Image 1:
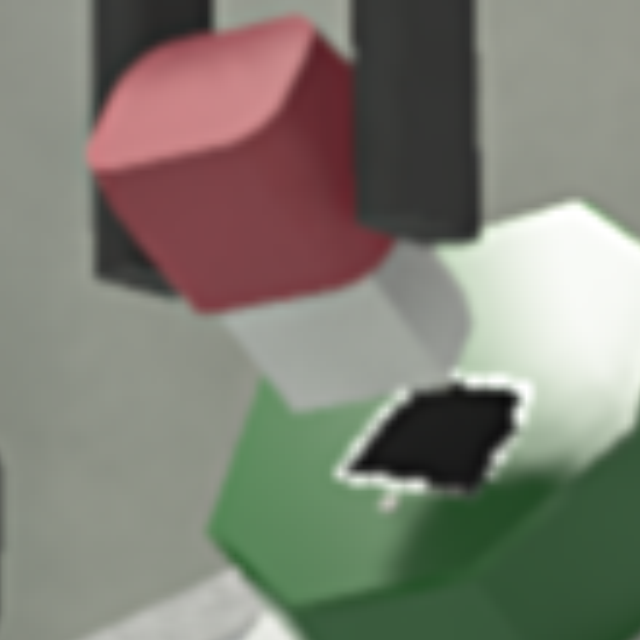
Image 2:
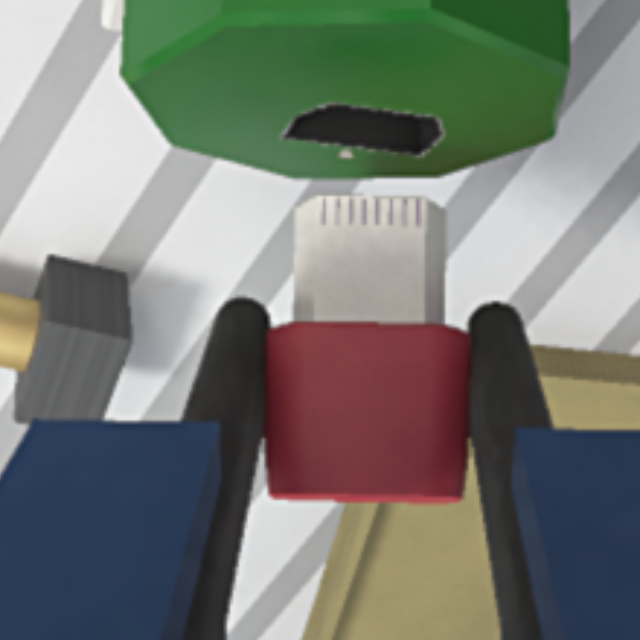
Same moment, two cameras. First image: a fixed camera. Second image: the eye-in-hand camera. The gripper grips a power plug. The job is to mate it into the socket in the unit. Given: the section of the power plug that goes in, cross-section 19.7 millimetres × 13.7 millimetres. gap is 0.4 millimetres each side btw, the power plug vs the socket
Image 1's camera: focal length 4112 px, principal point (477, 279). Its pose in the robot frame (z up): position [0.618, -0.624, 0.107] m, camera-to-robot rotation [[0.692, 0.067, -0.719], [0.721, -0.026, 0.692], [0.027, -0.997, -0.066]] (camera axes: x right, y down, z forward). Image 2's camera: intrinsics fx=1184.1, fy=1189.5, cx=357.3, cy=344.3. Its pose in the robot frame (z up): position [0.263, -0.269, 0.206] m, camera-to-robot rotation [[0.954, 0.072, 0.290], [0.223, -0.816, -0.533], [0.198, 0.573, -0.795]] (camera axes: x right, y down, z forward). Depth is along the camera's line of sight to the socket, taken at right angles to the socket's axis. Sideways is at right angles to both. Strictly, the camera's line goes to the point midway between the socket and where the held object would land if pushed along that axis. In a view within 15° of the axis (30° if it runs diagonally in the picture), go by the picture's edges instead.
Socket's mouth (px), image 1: (442, 432)
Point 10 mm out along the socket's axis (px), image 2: (366, 201)
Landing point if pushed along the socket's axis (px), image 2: (372, 126)
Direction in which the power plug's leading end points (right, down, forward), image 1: [0.49, 0.68, 0.54]
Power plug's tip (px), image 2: (371, 210)
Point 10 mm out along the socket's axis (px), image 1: (393, 368)
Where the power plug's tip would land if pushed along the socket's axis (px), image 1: (449, 425)
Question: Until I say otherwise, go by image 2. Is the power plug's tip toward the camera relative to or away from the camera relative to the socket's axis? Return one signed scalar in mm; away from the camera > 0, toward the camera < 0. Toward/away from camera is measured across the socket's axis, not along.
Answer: -0.9
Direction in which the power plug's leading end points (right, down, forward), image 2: [0.02, -0.98, 0.18]
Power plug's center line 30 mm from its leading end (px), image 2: (366, 437)
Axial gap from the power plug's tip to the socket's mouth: 11.6 mm
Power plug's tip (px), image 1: (393, 351)
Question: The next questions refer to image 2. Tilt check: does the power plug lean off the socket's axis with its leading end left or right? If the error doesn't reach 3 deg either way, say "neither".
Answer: neither
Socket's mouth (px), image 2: (368, 129)
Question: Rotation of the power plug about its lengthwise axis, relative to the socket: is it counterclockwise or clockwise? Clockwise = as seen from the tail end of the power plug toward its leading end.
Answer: Counterclockwise
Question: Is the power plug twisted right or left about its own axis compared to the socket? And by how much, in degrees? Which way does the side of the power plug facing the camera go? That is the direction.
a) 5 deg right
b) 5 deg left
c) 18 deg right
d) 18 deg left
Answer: d
